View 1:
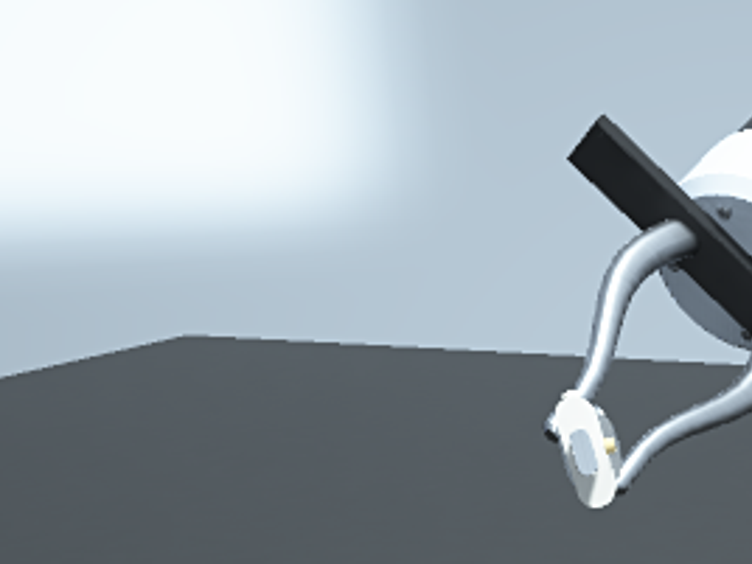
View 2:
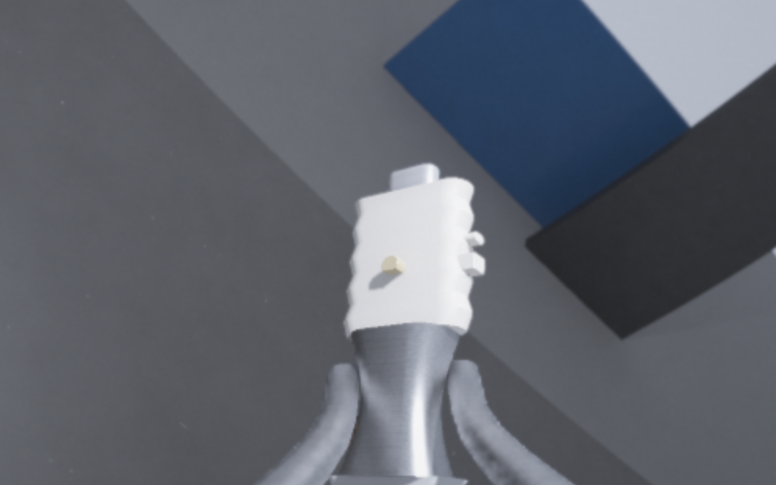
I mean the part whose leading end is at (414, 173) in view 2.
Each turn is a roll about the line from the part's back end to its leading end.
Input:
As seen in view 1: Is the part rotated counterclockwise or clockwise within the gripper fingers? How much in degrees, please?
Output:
clockwise, 31°
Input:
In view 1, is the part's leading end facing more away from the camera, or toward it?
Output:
toward
